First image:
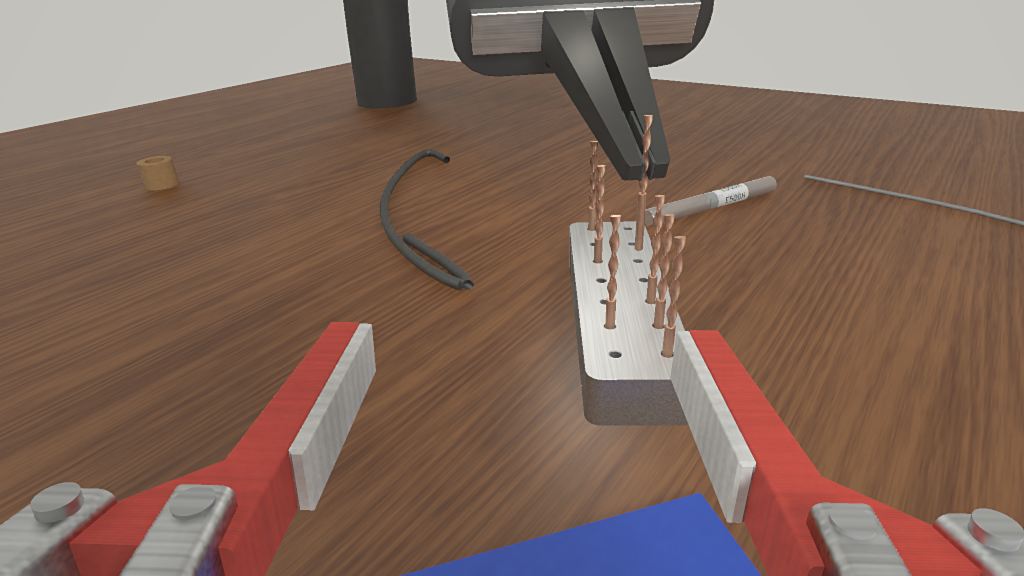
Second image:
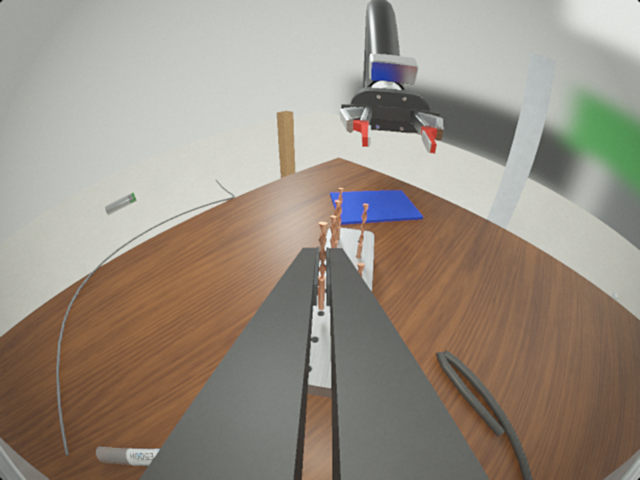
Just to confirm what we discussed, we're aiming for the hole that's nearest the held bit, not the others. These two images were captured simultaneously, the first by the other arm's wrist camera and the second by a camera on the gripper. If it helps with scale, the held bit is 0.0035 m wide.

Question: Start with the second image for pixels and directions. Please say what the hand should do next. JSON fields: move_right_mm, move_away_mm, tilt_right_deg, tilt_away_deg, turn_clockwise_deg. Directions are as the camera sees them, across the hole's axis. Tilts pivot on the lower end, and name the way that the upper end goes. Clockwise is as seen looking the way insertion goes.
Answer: {"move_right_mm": -0.1, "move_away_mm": 0.1, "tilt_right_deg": 0, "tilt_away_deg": 0, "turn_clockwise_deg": 0}
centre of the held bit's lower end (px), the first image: [638, 249]
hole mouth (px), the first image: [638, 260]
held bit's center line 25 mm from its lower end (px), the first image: [642, 195]
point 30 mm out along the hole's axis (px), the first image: [642, 196]
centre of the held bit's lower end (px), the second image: [321, 308]
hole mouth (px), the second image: [321, 313]
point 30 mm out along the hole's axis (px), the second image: [321, 279]
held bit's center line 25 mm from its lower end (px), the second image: [321, 278]
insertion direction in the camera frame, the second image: [-0.01, 0.78, 0.63]
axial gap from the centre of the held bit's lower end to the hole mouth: 5.4 mm
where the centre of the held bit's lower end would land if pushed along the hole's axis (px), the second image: [321, 313]
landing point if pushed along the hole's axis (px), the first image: [637, 260]
